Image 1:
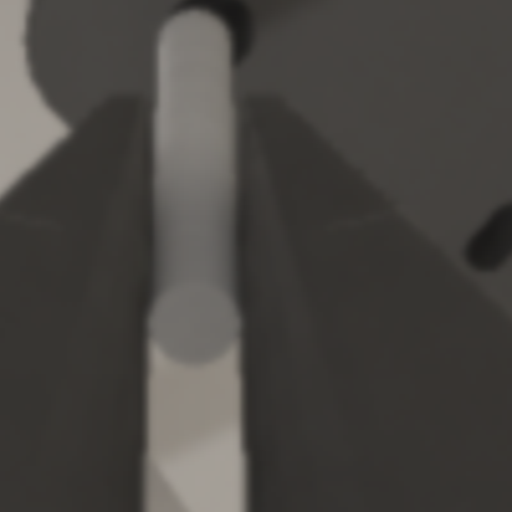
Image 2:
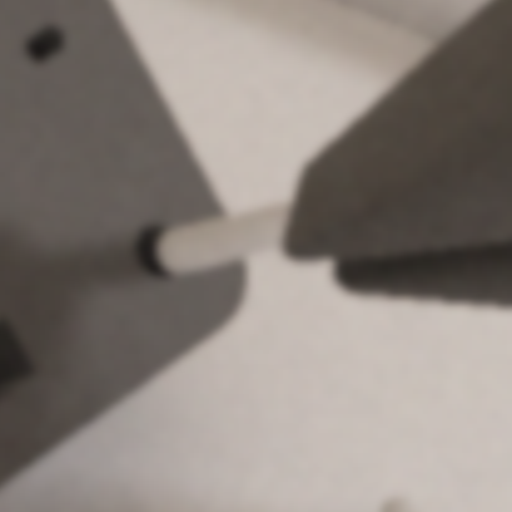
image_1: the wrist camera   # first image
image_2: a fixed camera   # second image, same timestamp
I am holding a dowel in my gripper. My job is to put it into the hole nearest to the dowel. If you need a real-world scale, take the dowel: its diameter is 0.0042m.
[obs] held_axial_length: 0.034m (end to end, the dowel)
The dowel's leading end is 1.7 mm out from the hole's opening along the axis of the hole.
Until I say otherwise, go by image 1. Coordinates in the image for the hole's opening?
x=211, y=31
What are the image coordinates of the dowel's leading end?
x=194, y=44
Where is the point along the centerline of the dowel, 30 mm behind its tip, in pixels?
x=194, y=281
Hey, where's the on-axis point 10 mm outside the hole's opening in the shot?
x=215, y=107
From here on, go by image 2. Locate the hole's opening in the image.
x=157, y=251
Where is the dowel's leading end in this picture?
x=177, y=251
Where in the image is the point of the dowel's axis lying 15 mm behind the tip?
x=275, y=226
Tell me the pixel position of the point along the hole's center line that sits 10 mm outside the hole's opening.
x=222, y=228
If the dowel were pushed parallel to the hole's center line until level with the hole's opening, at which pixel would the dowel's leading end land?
x=166, y=255
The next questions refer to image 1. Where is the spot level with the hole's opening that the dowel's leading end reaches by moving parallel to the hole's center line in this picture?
x=194, y=31
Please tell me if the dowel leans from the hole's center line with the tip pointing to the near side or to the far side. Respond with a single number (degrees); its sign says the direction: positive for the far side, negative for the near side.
3.5
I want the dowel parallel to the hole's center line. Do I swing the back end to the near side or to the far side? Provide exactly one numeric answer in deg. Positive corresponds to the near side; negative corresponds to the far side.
-3.5
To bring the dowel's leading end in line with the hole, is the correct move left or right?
Right
